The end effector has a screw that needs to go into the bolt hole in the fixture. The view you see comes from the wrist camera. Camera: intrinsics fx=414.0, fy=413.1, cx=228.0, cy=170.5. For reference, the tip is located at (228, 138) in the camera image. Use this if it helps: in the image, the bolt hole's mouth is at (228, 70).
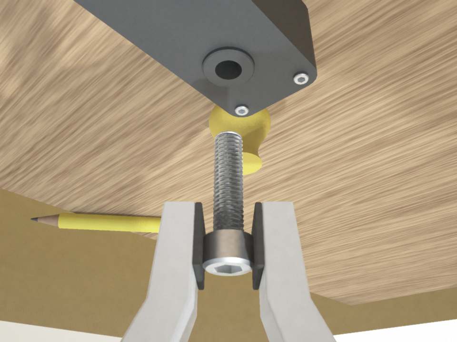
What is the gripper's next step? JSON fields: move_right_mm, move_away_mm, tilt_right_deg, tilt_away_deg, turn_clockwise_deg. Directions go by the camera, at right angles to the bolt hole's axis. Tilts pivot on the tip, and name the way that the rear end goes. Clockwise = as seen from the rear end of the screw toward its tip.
{"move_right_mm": 0.0, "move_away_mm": 0.0, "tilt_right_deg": 0, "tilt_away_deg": 0, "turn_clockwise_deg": 0}

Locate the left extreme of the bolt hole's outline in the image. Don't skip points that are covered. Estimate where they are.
(215, 70)

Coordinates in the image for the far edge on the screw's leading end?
(228, 146)

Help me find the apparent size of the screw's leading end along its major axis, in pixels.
27

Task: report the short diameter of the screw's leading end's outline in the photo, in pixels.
16

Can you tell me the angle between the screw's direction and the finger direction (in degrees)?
0

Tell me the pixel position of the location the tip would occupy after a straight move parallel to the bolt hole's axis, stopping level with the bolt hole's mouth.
(228, 70)
